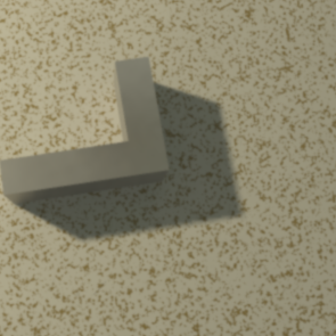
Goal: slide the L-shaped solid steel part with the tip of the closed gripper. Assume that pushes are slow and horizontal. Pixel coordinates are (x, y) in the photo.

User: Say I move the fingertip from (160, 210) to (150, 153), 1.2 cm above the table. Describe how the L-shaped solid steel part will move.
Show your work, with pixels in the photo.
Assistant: In the photo, it goes mostly up.
The center of mass is at (102, 149).
The push's line passes right of the center of mass.
Pushing up, right of the center of mass, turns it counterclockwise.
Answer: It slides, and turns counterclockwise by about 20° (seen from above).
